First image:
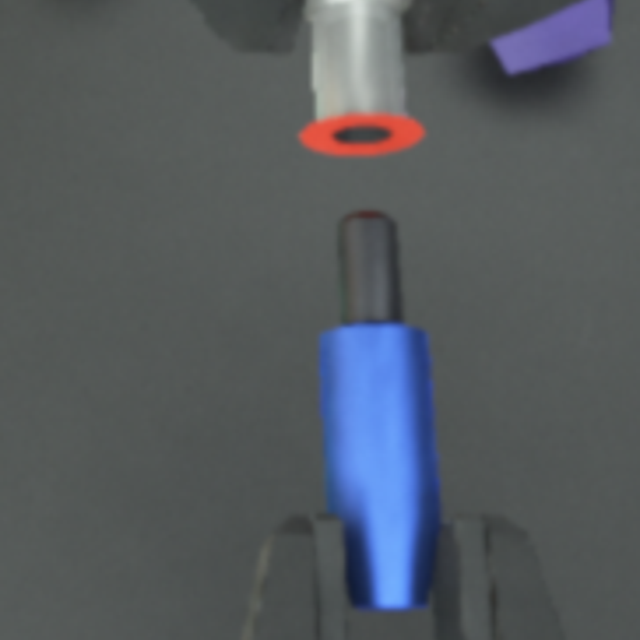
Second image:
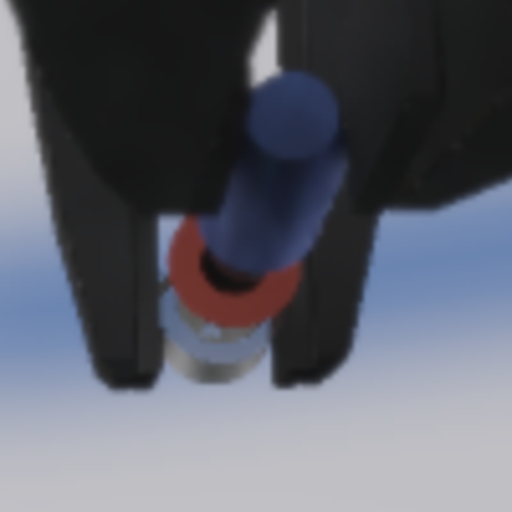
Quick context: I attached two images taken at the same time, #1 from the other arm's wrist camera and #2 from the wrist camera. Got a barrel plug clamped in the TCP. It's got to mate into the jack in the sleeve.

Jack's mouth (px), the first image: (362, 134)
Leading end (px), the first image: (366, 217)
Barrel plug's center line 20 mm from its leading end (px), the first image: (379, 440)
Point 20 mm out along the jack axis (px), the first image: (374, 349)
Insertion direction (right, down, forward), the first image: [0.00, -0.91, 0.41]
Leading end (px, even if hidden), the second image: (244, 252)
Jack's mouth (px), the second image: (233, 263)
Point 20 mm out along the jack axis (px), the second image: (257, 192)
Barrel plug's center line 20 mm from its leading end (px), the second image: (270, 177)
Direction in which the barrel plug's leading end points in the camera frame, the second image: [0.00, 0.32, 0.95]
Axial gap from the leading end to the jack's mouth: 7.6 mm
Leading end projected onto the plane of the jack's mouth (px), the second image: (235, 276)
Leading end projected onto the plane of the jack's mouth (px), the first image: (361, 139)
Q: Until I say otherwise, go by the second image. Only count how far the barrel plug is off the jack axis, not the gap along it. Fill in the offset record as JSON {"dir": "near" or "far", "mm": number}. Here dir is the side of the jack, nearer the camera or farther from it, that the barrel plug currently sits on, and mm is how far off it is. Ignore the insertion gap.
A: {"dir": "near", "mm": 1.1}
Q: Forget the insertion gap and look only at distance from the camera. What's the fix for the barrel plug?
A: Move it away from the camera.
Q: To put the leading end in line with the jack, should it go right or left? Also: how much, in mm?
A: 0.6 mm left
